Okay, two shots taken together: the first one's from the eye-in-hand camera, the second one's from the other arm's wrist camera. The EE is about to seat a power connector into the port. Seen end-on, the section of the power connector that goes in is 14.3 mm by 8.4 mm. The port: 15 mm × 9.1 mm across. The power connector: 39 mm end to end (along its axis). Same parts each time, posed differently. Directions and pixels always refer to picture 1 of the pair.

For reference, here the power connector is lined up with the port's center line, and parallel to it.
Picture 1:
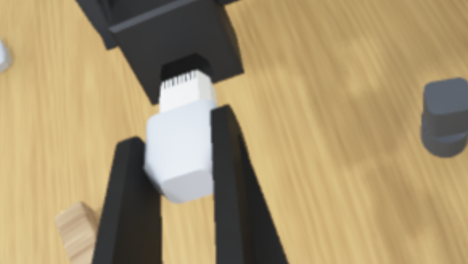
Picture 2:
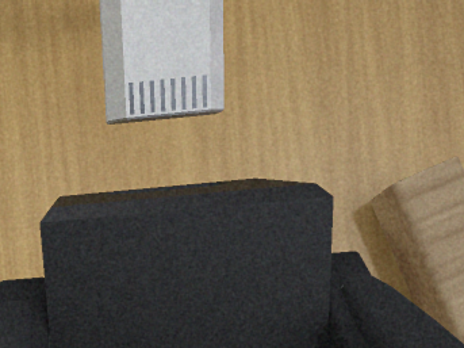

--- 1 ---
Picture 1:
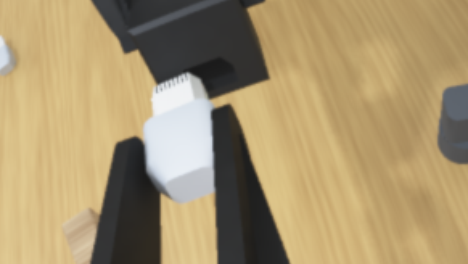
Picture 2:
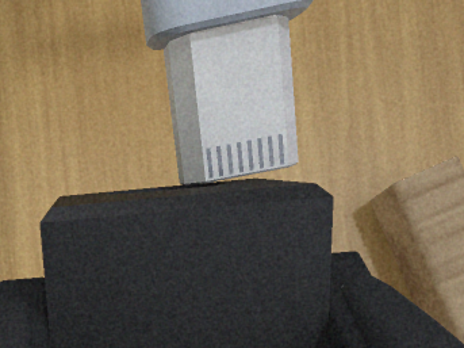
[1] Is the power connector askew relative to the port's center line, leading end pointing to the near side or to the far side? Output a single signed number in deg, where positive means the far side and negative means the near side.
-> 2

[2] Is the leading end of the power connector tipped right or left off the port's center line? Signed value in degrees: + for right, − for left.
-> -5

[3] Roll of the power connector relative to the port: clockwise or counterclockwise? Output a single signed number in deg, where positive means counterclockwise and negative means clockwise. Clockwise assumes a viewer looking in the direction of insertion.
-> 0

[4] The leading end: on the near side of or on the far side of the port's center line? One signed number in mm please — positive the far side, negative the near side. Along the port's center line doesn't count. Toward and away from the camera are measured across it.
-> 3.7

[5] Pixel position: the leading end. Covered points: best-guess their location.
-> (177, 91)

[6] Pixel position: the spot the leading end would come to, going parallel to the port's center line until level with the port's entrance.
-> (177, 89)

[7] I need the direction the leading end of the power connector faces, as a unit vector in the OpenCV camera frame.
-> [-0.06, -0.63, 0.78]

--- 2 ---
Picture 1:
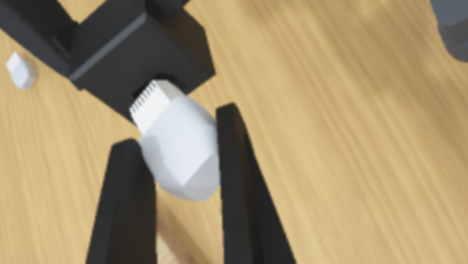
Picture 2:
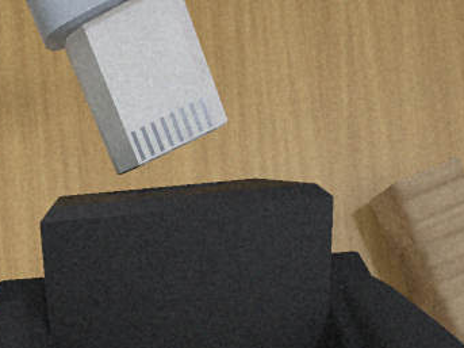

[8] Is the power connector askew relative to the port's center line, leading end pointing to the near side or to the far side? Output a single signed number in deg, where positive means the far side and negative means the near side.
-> 13

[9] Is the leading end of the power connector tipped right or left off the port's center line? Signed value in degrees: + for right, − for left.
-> -16

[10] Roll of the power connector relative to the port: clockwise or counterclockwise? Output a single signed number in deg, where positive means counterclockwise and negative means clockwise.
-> 3

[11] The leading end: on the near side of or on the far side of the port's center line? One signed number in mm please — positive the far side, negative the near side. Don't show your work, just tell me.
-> -0.7

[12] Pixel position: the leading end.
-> (152, 101)

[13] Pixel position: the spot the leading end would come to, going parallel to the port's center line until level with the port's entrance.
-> (151, 90)

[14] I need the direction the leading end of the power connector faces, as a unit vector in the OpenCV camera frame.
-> [-0.32, -0.52, 0.80]

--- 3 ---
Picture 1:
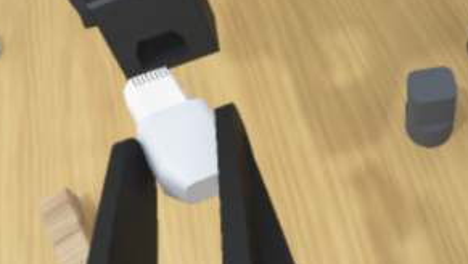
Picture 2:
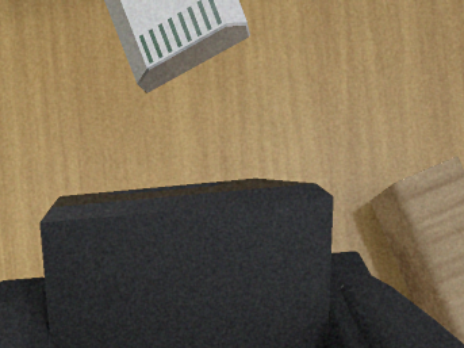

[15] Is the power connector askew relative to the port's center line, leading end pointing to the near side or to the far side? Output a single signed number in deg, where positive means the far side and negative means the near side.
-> -5

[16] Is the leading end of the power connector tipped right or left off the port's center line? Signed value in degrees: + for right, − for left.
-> -22

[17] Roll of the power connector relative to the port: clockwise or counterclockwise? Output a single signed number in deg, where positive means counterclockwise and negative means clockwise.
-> -15

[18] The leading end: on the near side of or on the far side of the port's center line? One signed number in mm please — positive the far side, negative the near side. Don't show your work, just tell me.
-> 2.7

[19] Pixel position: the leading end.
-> (149, 84)

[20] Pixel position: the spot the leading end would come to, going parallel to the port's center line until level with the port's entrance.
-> (150, 56)

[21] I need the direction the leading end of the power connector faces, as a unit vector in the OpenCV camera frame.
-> [-0.36, -0.68, 0.64]

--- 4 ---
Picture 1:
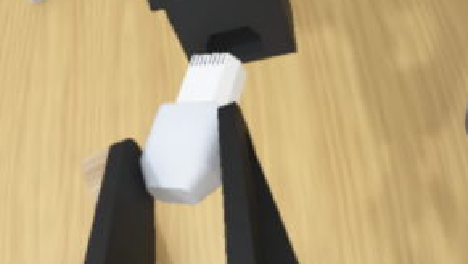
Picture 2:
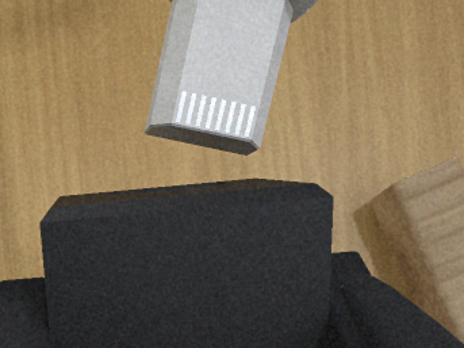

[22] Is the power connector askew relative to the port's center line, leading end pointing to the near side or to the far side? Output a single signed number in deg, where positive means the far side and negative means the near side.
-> -14

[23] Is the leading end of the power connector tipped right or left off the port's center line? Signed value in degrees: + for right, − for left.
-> 12

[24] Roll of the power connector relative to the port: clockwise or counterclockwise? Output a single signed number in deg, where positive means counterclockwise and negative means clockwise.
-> 3

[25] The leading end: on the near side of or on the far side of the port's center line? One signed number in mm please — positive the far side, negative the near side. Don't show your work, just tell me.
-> 2.9

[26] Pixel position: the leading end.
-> (216, 64)

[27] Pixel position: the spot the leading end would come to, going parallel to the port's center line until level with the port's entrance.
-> (217, 51)

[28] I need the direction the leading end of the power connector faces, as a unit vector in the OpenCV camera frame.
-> [0.31, -0.85, 0.42]

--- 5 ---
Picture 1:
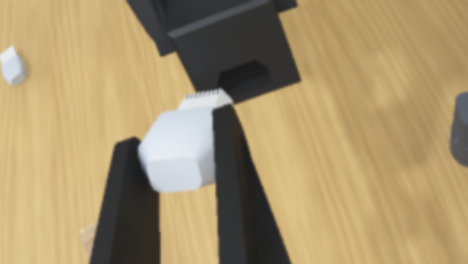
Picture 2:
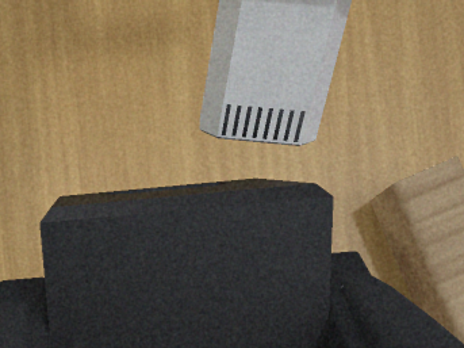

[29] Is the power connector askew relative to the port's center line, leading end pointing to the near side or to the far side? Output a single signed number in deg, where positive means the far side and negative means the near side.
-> 13

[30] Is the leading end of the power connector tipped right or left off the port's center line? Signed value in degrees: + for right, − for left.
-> 12

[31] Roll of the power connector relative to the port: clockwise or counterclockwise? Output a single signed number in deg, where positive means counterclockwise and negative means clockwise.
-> -8

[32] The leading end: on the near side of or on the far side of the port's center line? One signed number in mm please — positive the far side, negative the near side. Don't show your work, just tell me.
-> 3.4

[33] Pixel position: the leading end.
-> (207, 105)

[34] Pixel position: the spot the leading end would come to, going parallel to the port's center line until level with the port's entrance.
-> (206, 95)

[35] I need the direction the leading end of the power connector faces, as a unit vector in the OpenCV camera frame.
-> [0.27, -0.47, 0.84]
